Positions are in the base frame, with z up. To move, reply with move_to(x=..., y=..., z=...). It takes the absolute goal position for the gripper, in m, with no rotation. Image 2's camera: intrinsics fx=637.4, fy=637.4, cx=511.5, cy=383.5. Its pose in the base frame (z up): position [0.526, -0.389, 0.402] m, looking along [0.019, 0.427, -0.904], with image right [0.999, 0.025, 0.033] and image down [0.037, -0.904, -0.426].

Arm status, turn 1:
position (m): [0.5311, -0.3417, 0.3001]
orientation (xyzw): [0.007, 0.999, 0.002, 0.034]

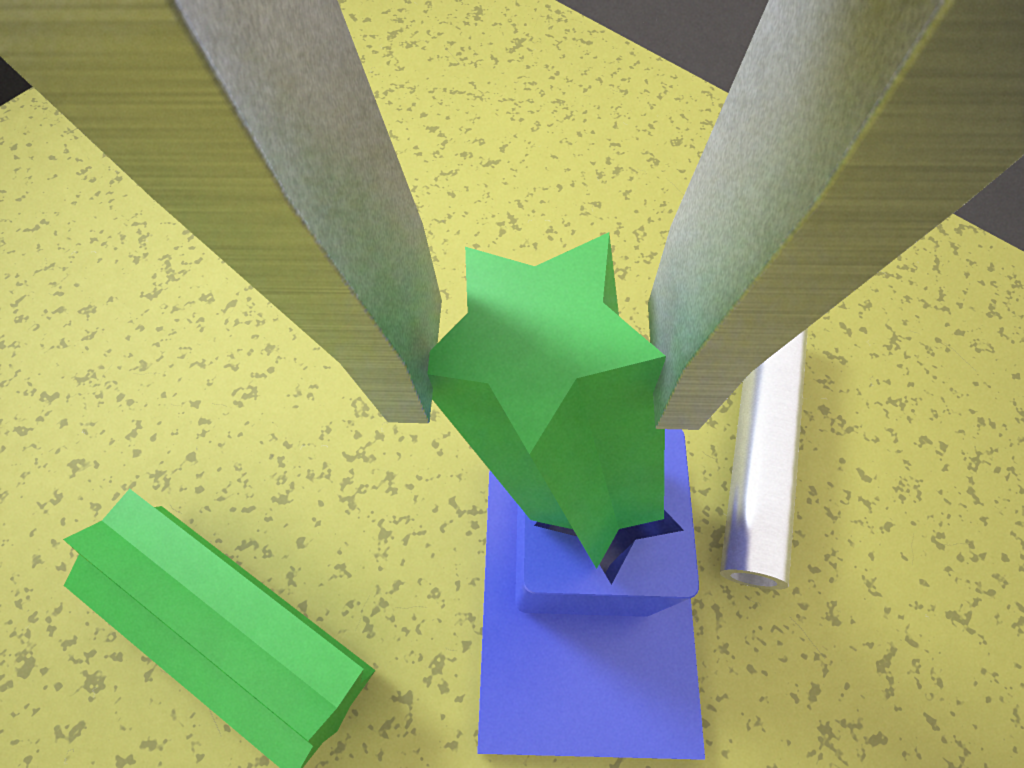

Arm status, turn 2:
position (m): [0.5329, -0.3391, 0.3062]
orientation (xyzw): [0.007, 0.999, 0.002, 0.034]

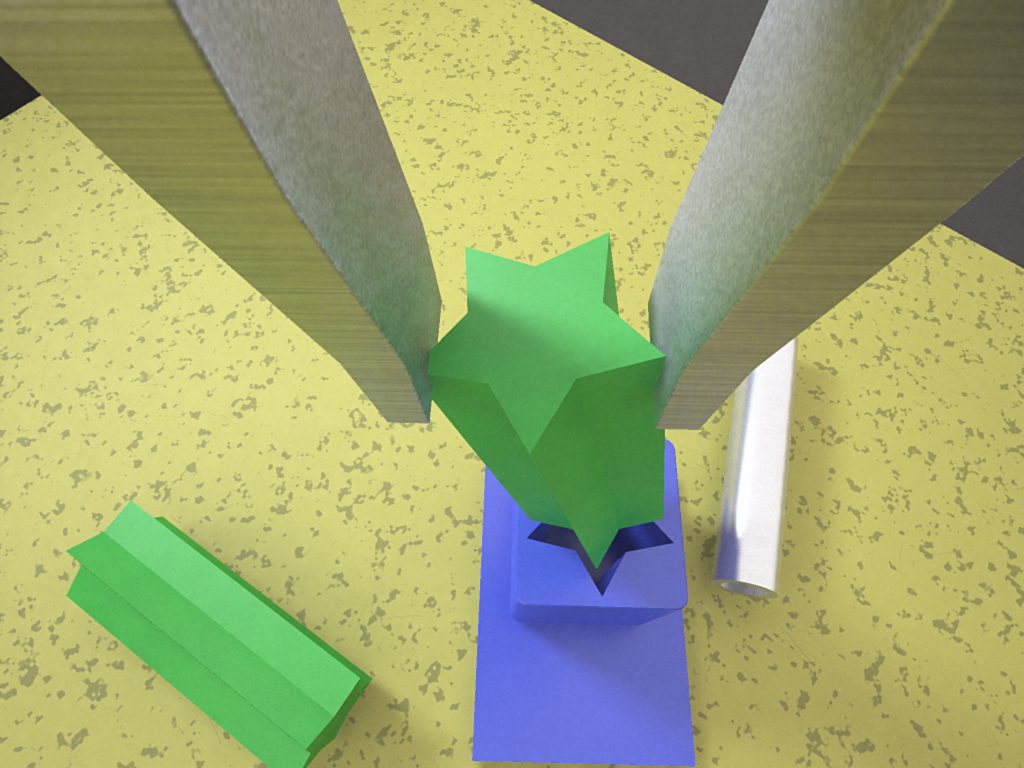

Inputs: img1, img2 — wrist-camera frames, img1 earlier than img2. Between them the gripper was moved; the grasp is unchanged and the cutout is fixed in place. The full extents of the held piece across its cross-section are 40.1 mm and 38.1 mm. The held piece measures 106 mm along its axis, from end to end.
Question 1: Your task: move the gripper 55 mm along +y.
move_to(x=0.5329, y=-0.2841, z=0.3062)
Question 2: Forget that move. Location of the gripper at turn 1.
[0.5311, -0.3417, 0.3001]
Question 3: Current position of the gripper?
[0.5329, -0.3391, 0.3062]
